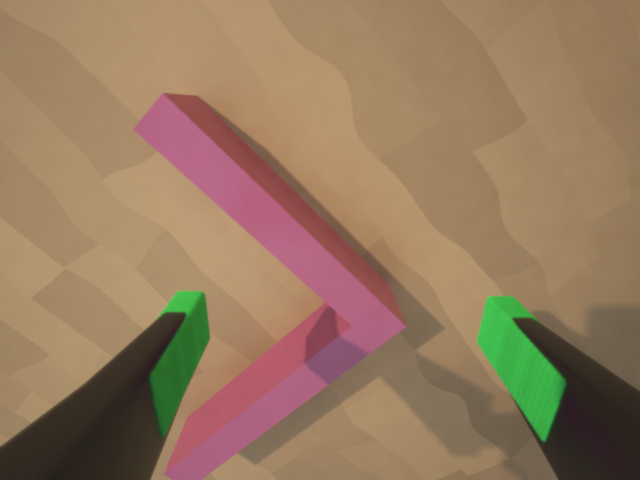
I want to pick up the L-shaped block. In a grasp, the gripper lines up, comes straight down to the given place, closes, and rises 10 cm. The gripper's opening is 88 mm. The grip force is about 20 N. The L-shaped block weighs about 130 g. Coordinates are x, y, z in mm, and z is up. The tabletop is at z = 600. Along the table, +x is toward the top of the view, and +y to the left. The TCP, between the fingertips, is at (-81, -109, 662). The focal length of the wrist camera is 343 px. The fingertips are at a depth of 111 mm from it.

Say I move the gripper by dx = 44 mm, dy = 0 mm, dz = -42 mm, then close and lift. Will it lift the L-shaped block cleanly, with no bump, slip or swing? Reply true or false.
false

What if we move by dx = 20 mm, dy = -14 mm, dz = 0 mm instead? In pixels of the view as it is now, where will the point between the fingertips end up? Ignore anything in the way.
(394, 262)

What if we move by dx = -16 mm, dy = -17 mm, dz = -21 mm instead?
(383, 321)

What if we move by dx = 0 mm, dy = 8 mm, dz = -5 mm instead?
(319, 309)

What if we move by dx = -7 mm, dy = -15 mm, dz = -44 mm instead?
(370, 274)
